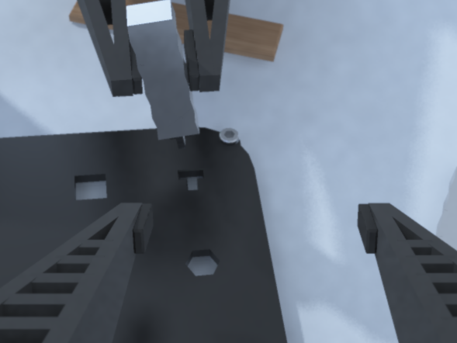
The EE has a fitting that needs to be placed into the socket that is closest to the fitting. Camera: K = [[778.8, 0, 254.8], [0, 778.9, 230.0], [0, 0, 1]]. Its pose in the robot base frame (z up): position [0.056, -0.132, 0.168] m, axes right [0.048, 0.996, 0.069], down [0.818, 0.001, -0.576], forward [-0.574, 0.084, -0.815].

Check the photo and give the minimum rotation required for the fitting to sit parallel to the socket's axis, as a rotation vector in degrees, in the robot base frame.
[-9, -1, 0]

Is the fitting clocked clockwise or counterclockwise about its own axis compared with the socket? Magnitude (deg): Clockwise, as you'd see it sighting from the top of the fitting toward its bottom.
clockwise, 1°

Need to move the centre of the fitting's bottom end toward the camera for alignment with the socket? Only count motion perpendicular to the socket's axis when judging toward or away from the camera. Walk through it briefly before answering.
Bottom at (181, 140), socket at (192, 179)
Gap along the axis ≈ 11.6 mm
Pushed straight in, it lands at (181, 169)
Its miss has a component of 10.3 px away from the camera
Scale that way ≈ 2.9 px/mm
Offset = 10.3 / 2.9 = 3.6 mm
Answer: yes

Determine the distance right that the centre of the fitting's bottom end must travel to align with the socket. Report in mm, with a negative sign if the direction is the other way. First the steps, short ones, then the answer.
Bottom at (181, 140), socket at (192, 179)
Gap along the axis ≈ 11.6 mm
Pushed straight in, it lands at (181, 169)
Its miss has a component of 10.3 px left
Scale that way ≈ 3.75 px/mm
Offset = 10.3 / 3.75 = 2.7 mm
Answer: +2.7

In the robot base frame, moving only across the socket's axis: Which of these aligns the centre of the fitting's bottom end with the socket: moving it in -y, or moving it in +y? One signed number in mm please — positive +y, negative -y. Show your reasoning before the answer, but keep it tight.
Move right ≈ 2.7 mm, along [0.00, 1.00, 0.00]
Move away from the camera ≈ -3.6 mm, along [-1.00, 0.00, 0.00]
y: 2.7 × 1.0 + -3.6 × 0.0 = 2.7 mm
Answer: +2.7

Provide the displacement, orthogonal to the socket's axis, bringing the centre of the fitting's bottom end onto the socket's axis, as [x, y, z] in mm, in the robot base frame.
[3.5, 2.8, 0.0]

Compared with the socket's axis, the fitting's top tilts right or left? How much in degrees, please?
left, 9°

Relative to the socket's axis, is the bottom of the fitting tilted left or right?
right

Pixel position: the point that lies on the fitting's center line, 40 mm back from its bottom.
(150, 18)

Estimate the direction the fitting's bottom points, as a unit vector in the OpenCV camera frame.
[0.09, 0.56, 0.82]

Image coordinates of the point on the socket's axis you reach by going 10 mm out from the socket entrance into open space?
(192, 154)

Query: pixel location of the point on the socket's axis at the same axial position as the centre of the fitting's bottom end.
(192, 150)

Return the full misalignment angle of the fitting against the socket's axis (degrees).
9°
